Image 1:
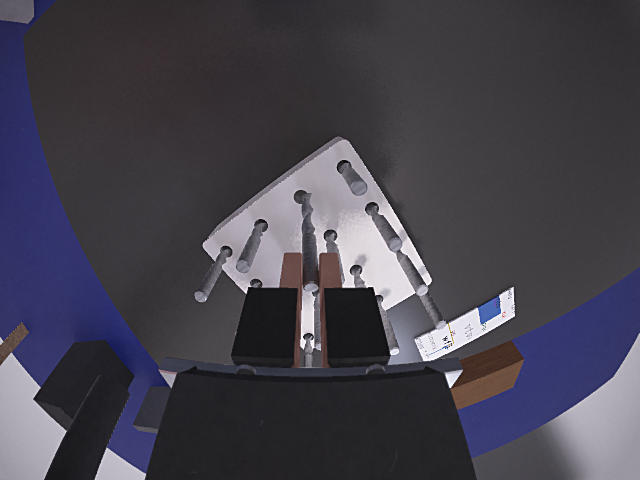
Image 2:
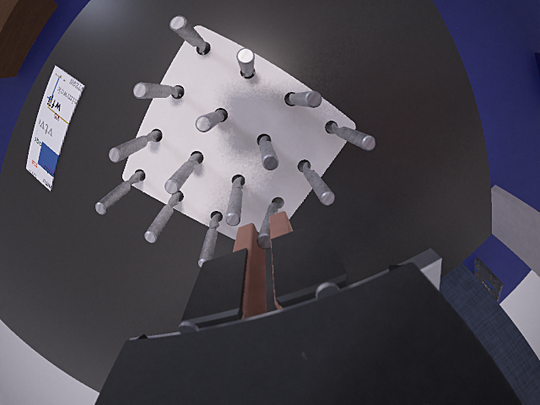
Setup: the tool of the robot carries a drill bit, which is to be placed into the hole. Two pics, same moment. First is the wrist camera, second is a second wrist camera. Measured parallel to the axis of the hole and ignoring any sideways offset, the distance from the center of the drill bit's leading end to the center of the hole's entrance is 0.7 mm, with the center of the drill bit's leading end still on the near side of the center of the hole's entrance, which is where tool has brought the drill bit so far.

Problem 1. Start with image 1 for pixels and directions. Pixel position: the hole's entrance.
[300, 197]

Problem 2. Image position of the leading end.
[306, 195]

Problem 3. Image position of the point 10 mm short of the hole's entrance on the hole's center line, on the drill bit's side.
[300, 201]

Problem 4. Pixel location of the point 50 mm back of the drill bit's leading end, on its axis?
[309, 249]

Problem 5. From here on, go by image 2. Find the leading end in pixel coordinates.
[273, 206]

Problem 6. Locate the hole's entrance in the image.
[277, 203]

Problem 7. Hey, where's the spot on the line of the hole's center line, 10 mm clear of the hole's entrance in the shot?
[279, 209]

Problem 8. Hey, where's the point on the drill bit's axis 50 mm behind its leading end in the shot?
[269, 225]

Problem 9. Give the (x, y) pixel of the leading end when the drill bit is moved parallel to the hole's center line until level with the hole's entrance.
[273, 205]

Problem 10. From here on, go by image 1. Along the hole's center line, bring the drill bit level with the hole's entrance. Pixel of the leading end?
[306, 195]

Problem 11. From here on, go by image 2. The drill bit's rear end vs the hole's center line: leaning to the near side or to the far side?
near side

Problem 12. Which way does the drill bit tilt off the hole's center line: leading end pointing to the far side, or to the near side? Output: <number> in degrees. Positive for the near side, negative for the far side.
-16

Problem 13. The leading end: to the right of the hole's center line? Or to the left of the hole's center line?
left

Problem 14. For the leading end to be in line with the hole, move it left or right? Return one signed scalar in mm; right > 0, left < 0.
3.5

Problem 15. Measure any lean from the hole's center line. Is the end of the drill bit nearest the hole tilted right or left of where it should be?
right

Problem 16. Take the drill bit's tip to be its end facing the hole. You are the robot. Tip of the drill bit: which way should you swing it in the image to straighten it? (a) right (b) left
b
